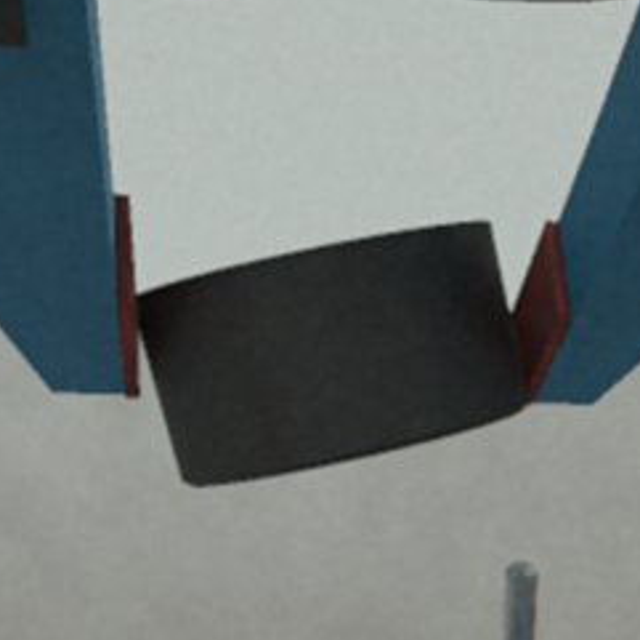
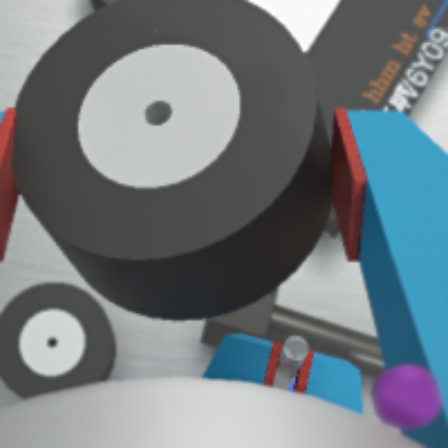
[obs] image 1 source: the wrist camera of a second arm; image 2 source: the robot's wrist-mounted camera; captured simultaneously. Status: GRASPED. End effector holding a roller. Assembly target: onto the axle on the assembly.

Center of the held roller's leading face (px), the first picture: (358, 445)
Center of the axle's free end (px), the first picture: (521, 564)
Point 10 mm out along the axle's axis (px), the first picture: (524, 478)
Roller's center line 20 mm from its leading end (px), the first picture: (317, 279)
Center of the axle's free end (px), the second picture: (296, 347)
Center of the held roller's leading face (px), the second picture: (194, 187)
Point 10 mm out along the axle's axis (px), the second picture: (300, 338)
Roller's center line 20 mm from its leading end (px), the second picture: (161, 120)
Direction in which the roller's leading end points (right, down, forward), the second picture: [0.24, 0.54, 0.81]
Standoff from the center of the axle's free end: 7.9 mm
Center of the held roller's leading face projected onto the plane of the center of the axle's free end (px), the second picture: (195, 201)
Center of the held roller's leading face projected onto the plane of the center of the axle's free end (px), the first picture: (360, 507)
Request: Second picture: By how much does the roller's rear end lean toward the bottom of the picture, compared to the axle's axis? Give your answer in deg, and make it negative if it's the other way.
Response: -13
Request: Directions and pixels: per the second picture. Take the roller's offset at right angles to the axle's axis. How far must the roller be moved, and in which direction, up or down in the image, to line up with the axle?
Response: 23.0 mm down
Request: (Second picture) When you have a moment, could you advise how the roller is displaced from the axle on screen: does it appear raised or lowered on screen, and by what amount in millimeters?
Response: Raised, 23.0 mm
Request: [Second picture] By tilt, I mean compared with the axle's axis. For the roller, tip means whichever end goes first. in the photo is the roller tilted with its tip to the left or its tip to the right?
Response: right
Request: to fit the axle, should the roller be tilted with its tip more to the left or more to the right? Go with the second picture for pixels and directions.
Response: left
